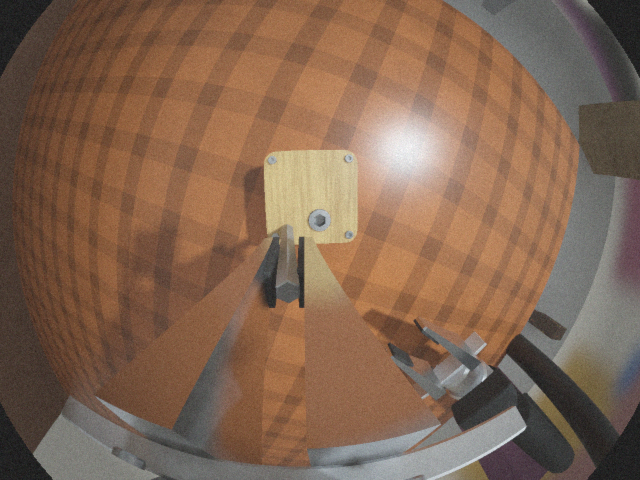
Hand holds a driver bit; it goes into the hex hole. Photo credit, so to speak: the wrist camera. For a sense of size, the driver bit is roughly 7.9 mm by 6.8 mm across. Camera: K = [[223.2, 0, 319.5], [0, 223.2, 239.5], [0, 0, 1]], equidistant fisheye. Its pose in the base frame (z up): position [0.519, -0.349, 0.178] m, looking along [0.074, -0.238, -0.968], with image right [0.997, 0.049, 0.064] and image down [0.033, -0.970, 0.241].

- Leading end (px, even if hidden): (287, 229)
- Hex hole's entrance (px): (319, 220)
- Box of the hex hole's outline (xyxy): [313, 214, 325, 226]
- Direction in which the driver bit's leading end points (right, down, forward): [-0.14, -0.26, 0.96]
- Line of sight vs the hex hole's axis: 10°

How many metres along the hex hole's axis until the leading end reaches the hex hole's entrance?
Hard to tell when looking along the axis: roughly 0.0000 to 0.0110 m. A look from the side would help.
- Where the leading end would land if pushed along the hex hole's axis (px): (287, 229)
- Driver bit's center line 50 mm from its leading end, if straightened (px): (278, 253)

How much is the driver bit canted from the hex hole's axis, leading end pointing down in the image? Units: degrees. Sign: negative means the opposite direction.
-1

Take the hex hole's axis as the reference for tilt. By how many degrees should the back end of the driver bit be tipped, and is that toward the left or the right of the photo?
4°, toward the left.

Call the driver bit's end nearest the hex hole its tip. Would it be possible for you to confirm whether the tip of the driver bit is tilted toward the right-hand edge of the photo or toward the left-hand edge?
It is tilted toward the left-hand edge.

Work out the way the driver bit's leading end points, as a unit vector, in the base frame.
[-0.08, 0.02, -1.00]

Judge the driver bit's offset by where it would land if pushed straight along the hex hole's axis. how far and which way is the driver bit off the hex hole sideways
20.6 mm left

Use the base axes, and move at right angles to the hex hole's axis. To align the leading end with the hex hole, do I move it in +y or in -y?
+y

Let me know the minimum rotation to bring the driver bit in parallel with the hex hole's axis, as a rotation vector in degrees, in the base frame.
[-1, -4, 0]

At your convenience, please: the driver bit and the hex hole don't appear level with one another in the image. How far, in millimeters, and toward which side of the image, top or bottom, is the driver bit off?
Toward the bottom, 5.6 mm

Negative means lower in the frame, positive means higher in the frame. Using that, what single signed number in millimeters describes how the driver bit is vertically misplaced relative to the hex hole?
-5.6 mm
